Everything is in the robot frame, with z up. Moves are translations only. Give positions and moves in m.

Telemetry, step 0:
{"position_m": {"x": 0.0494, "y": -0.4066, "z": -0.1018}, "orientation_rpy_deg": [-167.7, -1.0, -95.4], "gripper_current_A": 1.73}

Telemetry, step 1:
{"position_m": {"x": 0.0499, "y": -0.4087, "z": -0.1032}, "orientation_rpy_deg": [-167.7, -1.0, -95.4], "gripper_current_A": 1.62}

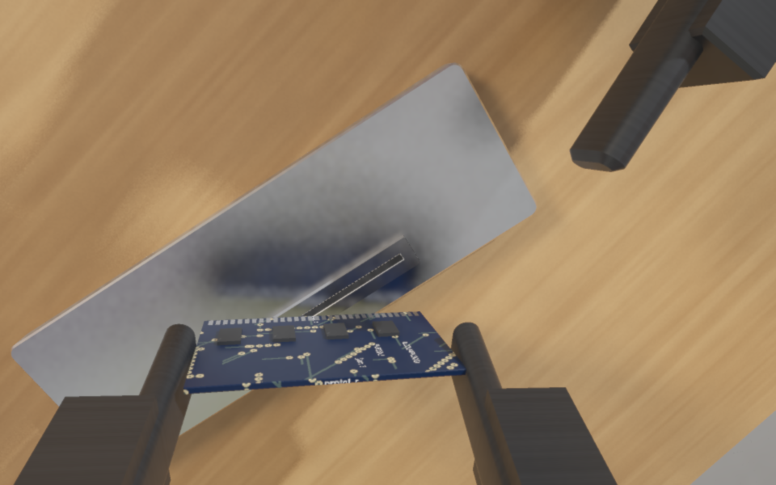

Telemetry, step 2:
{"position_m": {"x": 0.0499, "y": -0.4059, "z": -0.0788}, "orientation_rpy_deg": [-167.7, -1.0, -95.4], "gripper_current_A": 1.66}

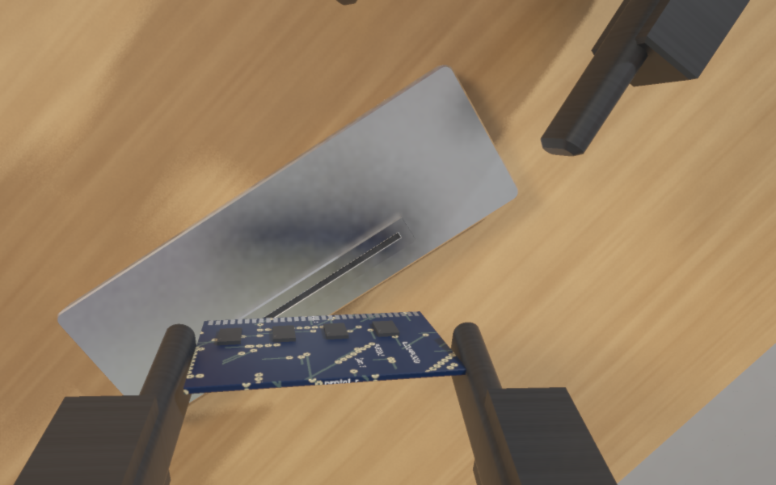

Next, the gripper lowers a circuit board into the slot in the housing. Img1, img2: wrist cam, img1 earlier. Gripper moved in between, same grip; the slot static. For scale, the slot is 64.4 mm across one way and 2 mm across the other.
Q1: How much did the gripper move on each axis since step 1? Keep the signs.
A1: {"x": 0.0000, "y": 0.0028, "z": 0.0244}
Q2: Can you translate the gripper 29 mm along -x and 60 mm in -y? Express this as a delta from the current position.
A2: {"x": -0.0290, "y": -0.0600, "z": 0.0000}
